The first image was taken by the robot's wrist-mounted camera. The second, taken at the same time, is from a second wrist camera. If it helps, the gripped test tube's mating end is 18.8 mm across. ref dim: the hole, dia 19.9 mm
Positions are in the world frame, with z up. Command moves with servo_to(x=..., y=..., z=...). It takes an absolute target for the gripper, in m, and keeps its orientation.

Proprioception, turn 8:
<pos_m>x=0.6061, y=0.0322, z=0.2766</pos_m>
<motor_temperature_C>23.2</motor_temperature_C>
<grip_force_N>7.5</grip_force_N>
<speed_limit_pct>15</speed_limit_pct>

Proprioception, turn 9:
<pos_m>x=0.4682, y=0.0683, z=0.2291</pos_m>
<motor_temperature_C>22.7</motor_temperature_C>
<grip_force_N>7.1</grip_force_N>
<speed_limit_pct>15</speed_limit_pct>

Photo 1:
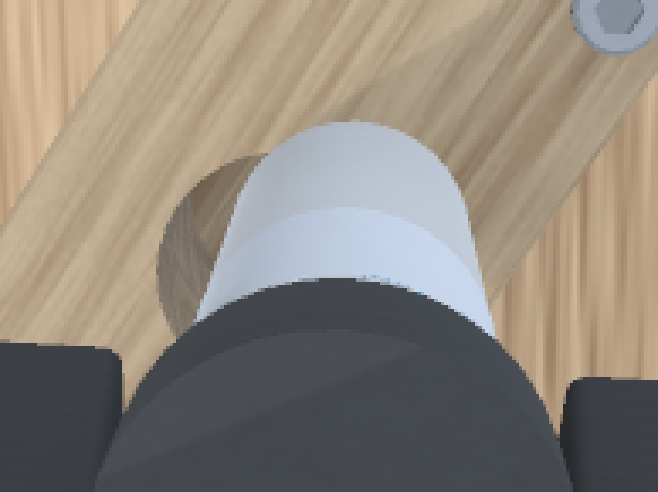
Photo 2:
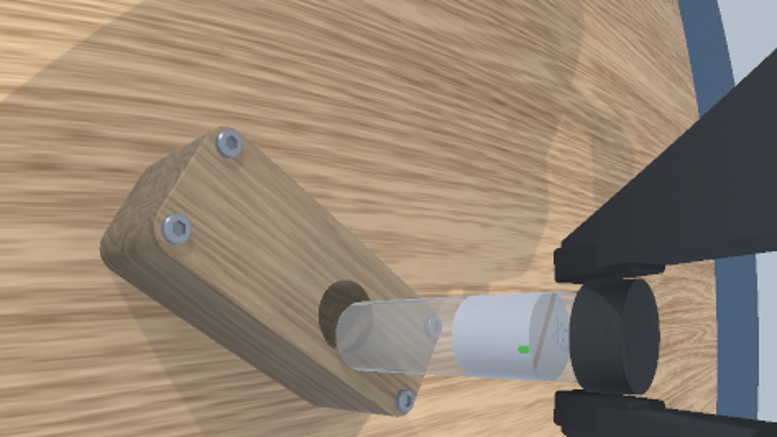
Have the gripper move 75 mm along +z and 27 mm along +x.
servo_to(x=0.4952, y=0.0683, z=0.3041)
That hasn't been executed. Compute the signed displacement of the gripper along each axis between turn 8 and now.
x=-0.1379, y=0.0361, z=-0.0475
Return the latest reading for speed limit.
15%
